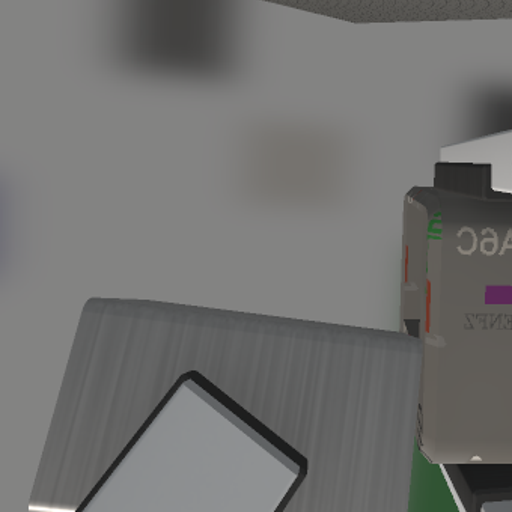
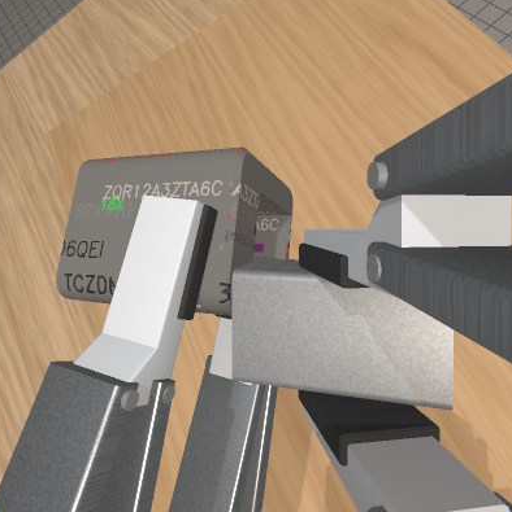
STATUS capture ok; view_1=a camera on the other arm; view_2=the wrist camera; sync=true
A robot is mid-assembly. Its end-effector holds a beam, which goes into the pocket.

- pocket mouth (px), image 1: x=412, y=272
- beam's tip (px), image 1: x=401, y=422
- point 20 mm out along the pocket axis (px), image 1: x=324, y=270
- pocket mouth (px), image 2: x=272, y=245
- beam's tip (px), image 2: x=250, y=313
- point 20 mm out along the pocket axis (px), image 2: x=327, y=246
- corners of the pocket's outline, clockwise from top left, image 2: x=259, y=191, x=290, y=215, x=284, y=293, x=250, y=283
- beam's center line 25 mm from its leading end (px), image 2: x=335, y=320
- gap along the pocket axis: 4.0 mm
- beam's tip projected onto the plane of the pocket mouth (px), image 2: x=238, y=312
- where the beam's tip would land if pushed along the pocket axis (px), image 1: x=423, y=422
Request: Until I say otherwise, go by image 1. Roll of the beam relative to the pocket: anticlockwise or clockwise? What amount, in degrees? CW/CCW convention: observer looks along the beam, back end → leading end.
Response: 16° anticlockwise
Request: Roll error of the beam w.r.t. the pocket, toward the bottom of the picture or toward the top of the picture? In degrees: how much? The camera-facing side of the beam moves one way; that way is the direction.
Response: 16° up
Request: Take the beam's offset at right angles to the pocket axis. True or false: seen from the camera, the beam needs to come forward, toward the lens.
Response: False
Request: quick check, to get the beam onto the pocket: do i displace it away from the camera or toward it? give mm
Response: away from the camera, 16.4 mm
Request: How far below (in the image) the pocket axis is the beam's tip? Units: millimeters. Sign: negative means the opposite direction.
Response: 28.6
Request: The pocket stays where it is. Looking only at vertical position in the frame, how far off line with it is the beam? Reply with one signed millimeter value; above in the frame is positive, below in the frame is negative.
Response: -28.6 mm
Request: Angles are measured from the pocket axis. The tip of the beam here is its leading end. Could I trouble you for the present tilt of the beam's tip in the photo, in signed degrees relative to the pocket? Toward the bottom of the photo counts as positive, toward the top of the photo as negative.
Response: +6°
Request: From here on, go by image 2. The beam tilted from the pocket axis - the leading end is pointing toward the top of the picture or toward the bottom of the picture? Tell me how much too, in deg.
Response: 0°
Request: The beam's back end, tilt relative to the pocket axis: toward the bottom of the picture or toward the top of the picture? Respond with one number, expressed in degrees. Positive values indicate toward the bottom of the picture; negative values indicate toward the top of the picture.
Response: 0
